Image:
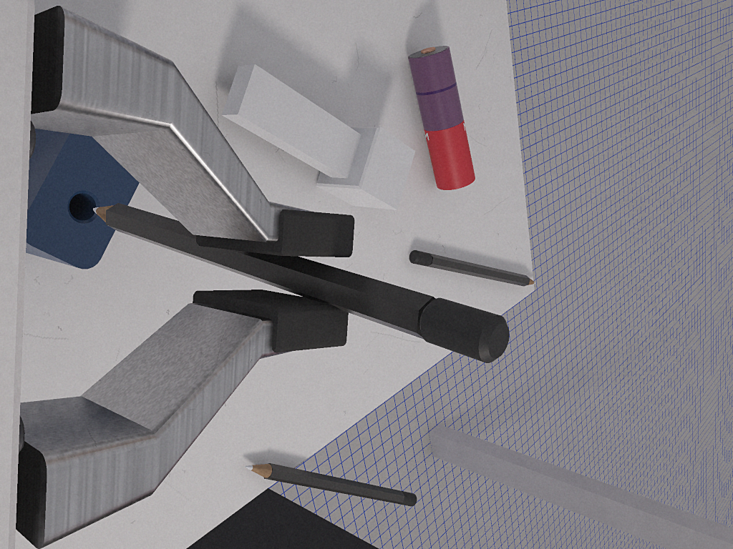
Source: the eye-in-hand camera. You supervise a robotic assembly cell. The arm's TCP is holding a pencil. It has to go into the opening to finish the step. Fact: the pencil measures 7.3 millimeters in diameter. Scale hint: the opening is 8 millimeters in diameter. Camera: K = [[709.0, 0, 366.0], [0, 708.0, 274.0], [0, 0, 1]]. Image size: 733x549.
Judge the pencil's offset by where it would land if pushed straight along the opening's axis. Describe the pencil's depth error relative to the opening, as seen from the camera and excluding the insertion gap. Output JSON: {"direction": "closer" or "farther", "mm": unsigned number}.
{"direction": "closer", "mm": 6.2}

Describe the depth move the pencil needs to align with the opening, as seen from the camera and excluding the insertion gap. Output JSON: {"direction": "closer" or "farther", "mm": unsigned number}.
{"direction": "farther", "mm": 6.2}

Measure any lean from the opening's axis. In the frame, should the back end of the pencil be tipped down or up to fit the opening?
up
